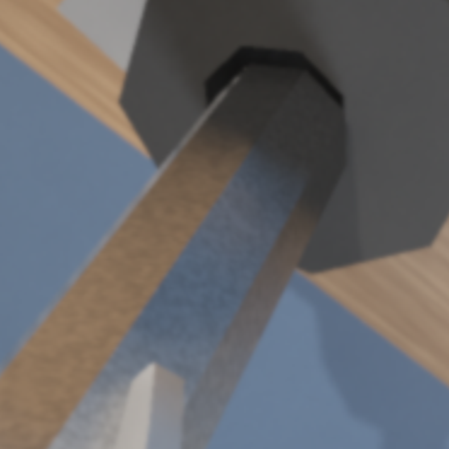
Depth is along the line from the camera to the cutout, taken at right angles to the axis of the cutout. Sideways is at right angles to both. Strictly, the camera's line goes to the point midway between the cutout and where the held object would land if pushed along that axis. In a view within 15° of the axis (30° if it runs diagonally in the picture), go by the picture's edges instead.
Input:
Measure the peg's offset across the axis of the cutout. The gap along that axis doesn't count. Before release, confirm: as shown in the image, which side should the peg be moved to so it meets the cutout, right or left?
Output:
Left
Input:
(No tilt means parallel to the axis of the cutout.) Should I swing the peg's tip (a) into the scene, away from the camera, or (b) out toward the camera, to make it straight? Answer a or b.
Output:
b
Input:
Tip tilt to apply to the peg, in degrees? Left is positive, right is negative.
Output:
+6°
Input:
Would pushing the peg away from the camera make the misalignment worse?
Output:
Yes
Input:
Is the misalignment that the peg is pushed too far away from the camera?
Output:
Yes
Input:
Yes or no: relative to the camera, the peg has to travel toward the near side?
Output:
Yes
